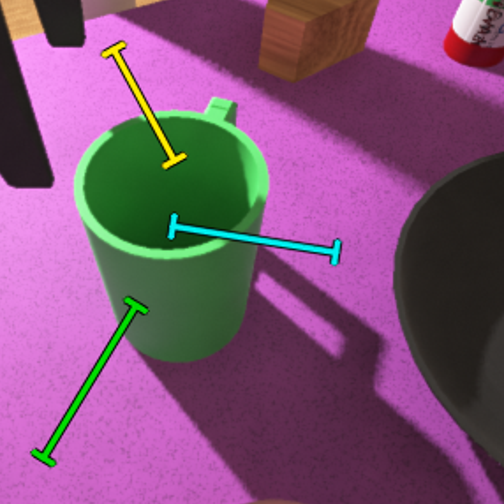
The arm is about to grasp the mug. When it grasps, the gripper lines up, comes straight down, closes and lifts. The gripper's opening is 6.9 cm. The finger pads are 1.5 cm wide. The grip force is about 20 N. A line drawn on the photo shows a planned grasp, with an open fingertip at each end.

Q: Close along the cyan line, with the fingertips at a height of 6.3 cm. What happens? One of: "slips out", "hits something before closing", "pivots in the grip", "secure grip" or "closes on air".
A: secure grip
